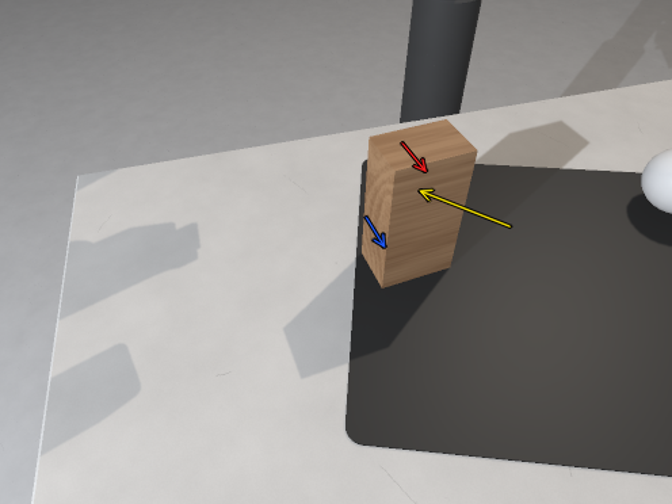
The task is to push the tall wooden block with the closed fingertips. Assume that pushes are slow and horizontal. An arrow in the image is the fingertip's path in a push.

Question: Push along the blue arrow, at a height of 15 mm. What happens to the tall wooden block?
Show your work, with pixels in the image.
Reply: The push goes from (366, 217) to (384, 246).
In the image, it goes mostly down.
The center of mass is at (412, 207). Projected to the push's height, it's at (407, 245).
The push's line passes left of the center of mass.
Pushing down, left of the center of mass, turns it counterclockwise.
Answer: It slides, and turns counterclockwise by about 25° (seen from above).
